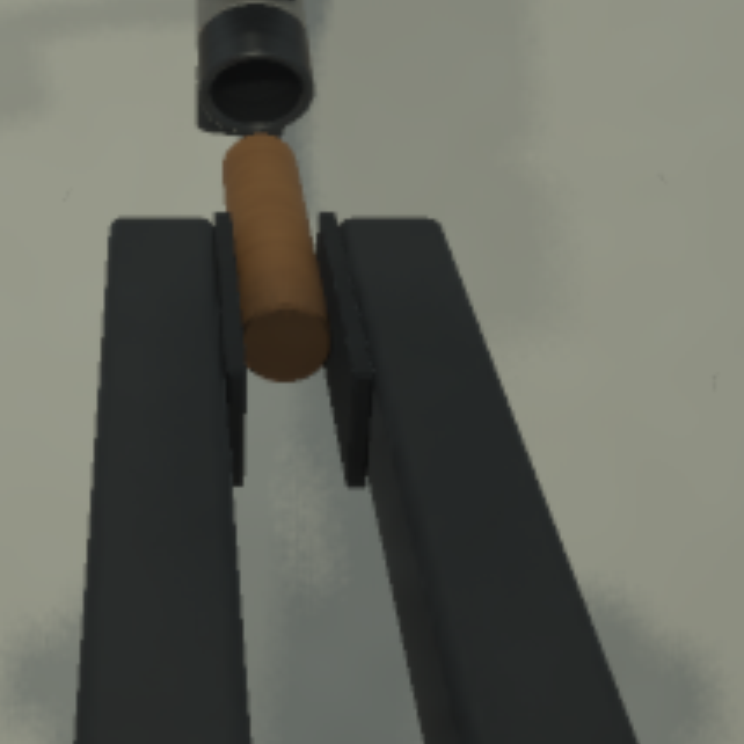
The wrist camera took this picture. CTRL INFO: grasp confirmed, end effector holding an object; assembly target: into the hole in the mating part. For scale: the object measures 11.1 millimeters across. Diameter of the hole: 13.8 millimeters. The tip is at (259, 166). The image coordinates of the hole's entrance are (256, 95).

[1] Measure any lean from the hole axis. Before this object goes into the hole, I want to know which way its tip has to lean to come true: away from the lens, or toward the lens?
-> Toward the lens
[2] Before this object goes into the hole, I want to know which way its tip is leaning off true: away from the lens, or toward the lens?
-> Away from the lens
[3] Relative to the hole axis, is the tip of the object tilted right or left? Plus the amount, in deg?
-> left, 2°
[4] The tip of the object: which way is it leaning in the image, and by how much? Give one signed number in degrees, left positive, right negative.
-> 2°
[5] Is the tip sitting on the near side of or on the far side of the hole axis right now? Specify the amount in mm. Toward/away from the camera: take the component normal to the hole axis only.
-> far side, 3.5 mm
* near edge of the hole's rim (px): (254, 62)
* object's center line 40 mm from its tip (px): (282, 321)
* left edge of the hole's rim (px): (211, 98)
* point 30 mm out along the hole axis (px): (268, 251)
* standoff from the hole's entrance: 11.3 mm
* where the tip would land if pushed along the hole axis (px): (255, 111)
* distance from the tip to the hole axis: 3.5 mm
